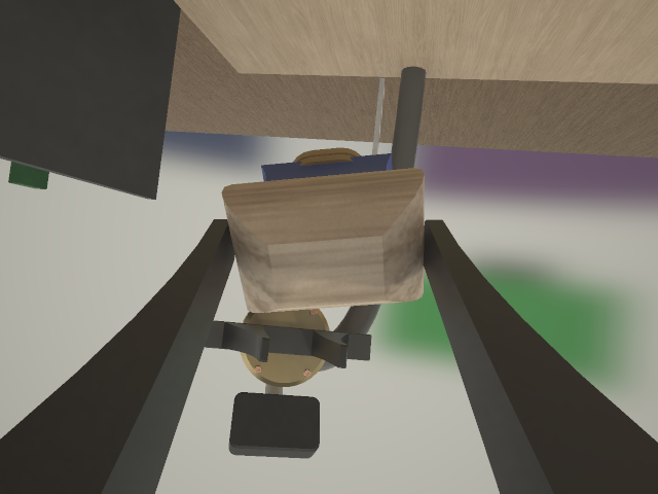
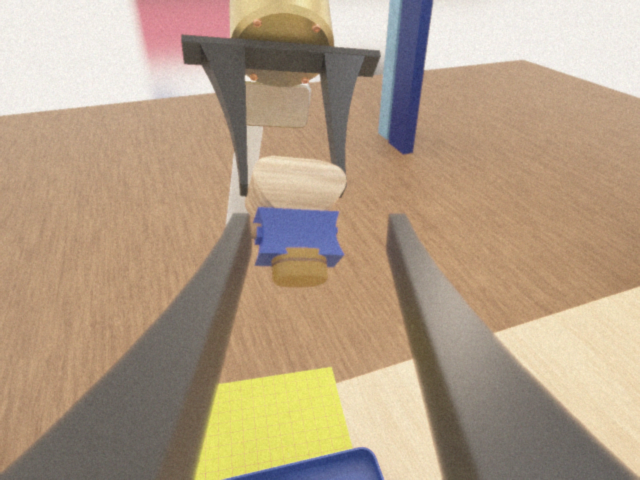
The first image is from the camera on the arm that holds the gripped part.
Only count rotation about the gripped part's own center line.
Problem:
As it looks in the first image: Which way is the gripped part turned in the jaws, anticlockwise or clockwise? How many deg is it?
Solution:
Anticlockwise, 5 degrees
